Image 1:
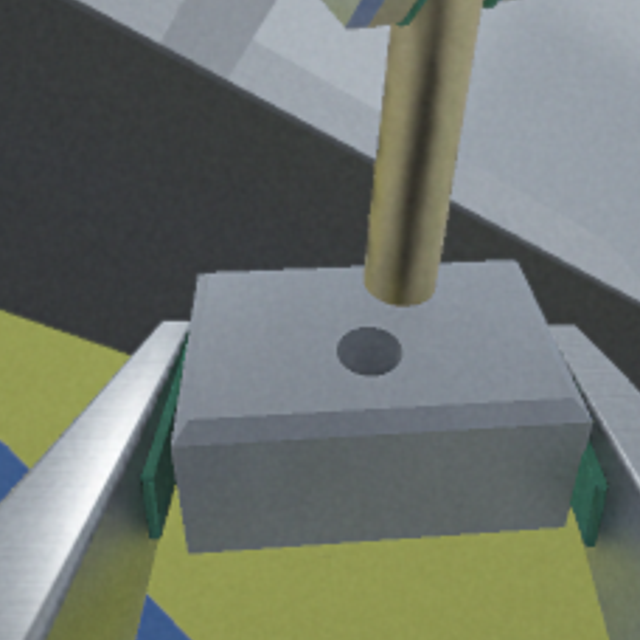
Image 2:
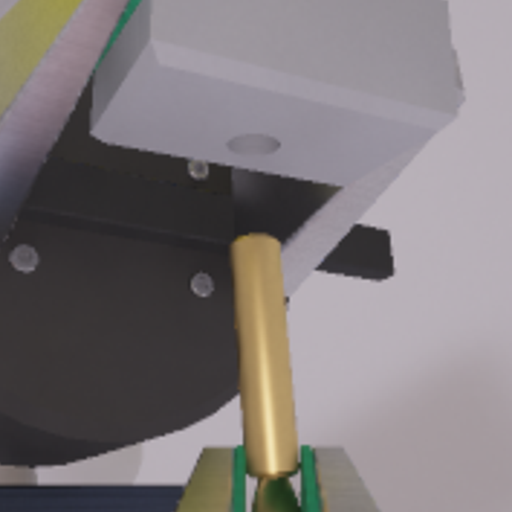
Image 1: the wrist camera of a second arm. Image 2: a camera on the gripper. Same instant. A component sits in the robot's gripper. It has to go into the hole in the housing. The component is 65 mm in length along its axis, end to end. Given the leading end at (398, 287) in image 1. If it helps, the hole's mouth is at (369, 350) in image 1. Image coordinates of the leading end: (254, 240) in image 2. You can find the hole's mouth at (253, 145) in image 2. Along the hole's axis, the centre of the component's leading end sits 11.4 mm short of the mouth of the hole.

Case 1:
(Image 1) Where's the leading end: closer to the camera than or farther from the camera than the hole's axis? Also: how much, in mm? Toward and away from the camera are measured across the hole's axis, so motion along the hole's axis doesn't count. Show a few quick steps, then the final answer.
Image 1: leading end at (398, 287), hole at (369, 350)
Image 2: leading end at (254, 240), hole at (253, 145)
Let g be the gap along the axis, d the offset away from image 1's camera, and s the offset to the right in image 1
s ≈ 2.5 mm
In image 1 it looks 5.6 mm out along the axis: 0.7 g + 0.71 d - 0.02 s = 5.6
In image 2 it looks 12.1 mm out along the axis: 0.91 g - 0.33 d + 0.25 s = 12.1
Solving: g = 11.4 mm, d = -3.3 mm
So: closer, 3.3 mm
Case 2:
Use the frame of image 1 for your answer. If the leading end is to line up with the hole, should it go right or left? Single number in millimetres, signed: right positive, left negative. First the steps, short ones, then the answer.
Leading end at (398, 287), hole at (369, 350)
Gap along the axis ≈ 11.4 mm
Pushed straight in, it lands at (392, 378)
Its miss has a component of 24.6 px right
Scale that way ≈ 9.92 px/mm
Offset = 24.6 / 9.92 = 2.5 mm
So: -2.5
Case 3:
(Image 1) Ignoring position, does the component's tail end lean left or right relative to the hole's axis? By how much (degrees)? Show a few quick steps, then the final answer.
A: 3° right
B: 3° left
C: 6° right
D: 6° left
Leading end at (398, 287)
20 mm back along its center line: (426, 82)
If it were straight, that would be at (411, 85)
The difference has a component of 15.3 px right
At about 12.93 px/mm, that's 15.3 / 12.93 = 1.2 mm
Its tail end leans asin(1.2 / 20) = 3° that way, so its leading end points left
So: A
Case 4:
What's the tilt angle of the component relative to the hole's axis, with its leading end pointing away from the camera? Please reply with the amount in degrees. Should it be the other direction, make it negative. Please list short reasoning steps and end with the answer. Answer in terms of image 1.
If it were straight, the component would be seen about 50° from end-on
It's seen about 52° from end-on
Its tail end leans 52 - 50 = 2° farther from the camera, so its leading end points closer to the camera
So: -2
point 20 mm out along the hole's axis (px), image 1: (376, 186)
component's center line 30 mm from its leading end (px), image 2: (273, 483)
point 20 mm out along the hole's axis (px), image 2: (254, 298)
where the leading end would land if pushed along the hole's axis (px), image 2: (253, 158)
